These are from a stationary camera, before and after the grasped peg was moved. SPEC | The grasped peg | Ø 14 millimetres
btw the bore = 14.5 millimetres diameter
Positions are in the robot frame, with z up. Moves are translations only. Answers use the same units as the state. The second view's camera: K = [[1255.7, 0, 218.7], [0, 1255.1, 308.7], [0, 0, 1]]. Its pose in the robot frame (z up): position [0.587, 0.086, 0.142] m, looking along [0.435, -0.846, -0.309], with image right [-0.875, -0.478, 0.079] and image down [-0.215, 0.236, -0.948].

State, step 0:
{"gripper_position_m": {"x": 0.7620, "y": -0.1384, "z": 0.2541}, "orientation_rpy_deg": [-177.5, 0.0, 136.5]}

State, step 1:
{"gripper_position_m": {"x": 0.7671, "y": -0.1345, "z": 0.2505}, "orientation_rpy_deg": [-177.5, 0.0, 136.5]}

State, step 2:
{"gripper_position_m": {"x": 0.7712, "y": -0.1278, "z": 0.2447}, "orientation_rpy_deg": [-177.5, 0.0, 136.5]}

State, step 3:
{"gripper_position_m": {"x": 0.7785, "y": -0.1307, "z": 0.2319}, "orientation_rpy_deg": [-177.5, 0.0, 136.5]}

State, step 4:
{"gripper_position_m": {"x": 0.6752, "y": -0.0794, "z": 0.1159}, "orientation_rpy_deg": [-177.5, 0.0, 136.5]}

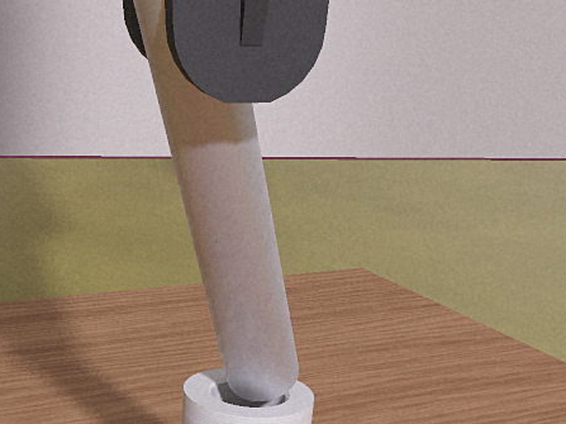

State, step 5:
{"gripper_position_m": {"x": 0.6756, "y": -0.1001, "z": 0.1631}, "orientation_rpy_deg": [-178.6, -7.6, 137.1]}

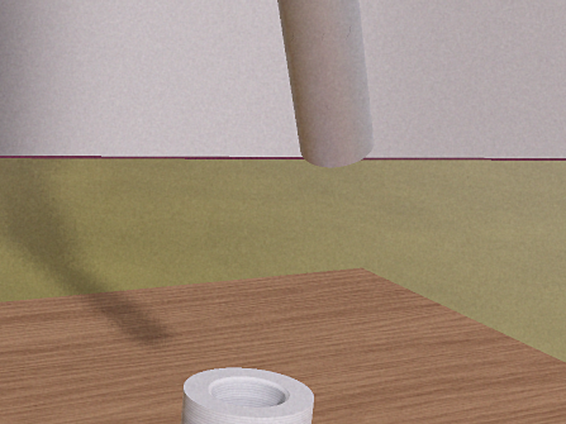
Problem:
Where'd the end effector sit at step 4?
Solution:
{"x": 0.6752, "y": -0.0794, "z": 0.1159}
